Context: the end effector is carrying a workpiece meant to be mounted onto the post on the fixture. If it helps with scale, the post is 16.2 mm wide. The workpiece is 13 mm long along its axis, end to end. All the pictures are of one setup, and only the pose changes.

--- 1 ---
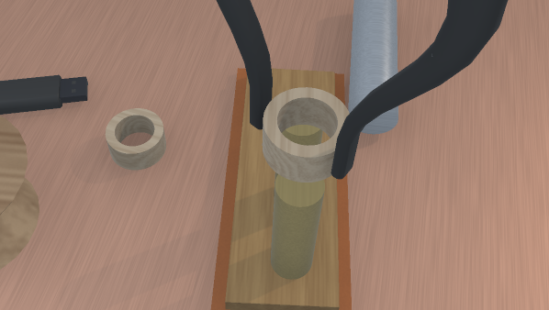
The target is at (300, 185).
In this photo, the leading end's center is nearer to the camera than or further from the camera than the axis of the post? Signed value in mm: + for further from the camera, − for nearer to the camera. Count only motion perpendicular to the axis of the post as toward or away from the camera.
0.0

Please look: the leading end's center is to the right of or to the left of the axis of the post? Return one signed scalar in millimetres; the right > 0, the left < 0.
0.0

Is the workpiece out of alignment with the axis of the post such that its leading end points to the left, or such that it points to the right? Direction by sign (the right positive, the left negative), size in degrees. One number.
0

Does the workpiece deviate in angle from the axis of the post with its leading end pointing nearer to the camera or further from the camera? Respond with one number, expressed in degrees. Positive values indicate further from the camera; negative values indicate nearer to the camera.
0
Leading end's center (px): (304, 147)
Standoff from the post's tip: 21.0 mm

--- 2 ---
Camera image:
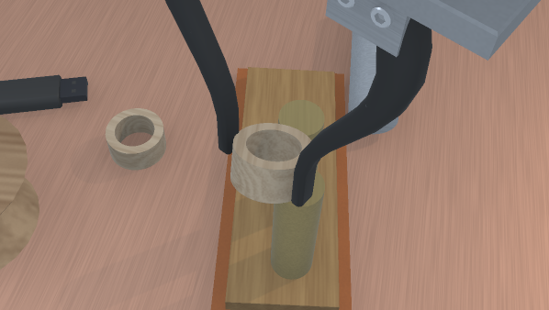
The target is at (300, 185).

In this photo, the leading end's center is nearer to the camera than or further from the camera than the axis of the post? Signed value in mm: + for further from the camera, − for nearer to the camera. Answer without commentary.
-1.3

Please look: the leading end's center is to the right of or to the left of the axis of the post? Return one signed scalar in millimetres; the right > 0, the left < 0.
-9.8

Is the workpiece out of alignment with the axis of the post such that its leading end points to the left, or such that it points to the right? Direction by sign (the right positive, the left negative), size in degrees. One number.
-2

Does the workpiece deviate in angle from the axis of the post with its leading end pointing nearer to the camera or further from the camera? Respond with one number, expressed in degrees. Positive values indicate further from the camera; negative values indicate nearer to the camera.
-20
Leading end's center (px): (269, 178)
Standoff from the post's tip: 4.4 mm
